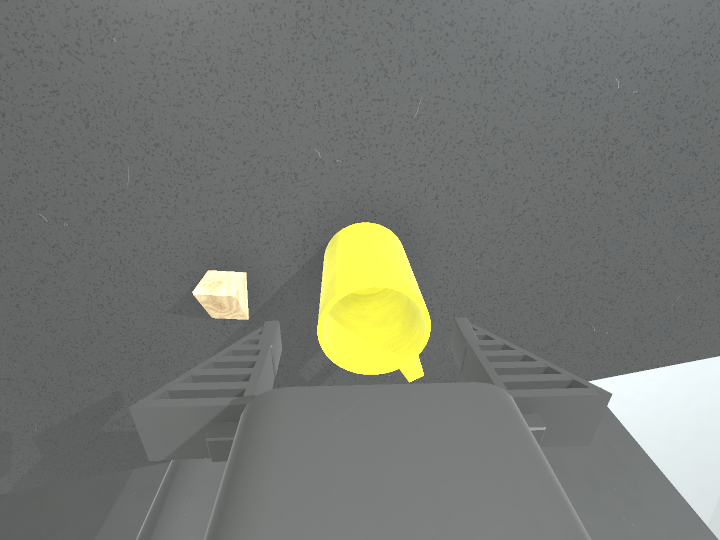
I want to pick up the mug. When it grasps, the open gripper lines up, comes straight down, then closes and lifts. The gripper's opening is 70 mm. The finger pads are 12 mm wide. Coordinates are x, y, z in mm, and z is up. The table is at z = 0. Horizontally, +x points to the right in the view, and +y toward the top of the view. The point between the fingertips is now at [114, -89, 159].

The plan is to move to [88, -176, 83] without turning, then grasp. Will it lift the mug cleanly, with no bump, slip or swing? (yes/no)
no
